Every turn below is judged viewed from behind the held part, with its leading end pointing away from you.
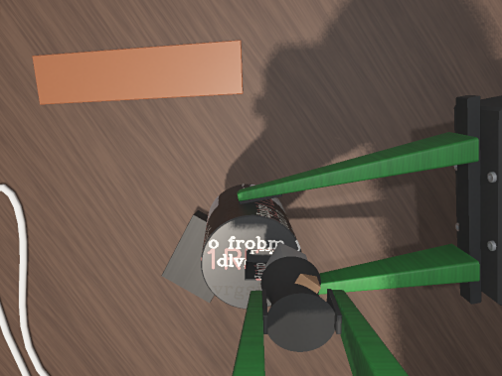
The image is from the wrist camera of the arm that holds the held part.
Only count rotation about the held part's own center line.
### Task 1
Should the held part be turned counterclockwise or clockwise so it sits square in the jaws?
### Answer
Counterclockwise
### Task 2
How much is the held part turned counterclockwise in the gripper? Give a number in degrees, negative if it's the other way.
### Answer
-29
